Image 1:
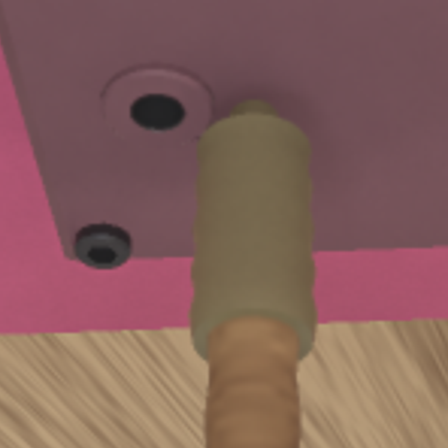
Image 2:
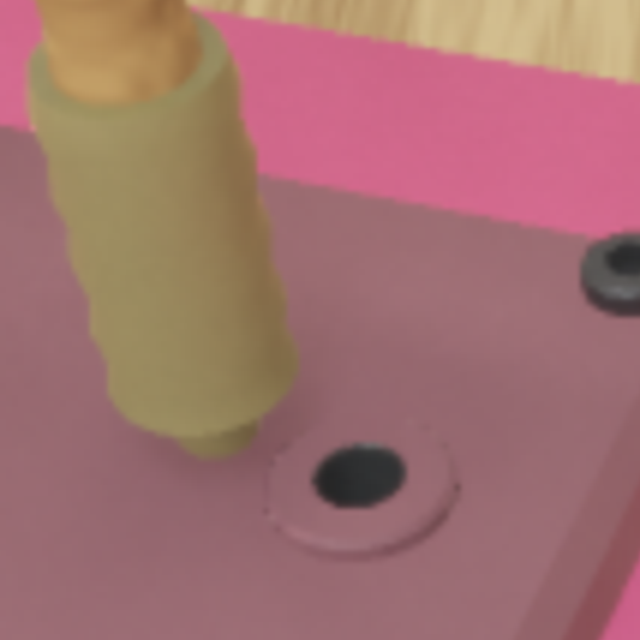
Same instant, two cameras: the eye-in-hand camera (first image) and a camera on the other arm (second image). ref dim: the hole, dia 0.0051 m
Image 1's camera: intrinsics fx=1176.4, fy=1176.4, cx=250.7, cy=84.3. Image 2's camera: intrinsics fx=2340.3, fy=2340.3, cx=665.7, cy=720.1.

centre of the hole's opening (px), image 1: [157, 112]
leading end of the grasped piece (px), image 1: [253, 115]
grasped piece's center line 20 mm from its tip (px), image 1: [253, 289]
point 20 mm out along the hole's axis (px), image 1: [144, 285]
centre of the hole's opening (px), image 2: [359, 475]
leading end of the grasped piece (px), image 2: [218, 431]
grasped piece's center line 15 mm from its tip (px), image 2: [167, 223]
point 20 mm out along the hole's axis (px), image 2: [302, 188]
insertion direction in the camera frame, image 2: [0.04, 0.64, 0.77]
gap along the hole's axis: 0 mm
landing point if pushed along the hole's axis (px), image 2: [219, 433]
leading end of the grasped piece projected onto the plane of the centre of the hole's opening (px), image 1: [253, 114]

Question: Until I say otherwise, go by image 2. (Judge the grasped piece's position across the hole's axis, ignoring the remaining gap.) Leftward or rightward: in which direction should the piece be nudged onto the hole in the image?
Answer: Rightward

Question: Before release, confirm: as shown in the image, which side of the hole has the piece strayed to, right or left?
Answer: Left

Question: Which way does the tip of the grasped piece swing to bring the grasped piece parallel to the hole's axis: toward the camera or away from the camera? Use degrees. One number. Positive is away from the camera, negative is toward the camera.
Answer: 0

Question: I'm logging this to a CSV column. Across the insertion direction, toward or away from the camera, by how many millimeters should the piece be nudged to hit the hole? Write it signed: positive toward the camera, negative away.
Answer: 6

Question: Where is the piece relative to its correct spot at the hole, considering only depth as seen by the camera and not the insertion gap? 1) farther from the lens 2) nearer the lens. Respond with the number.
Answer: 1
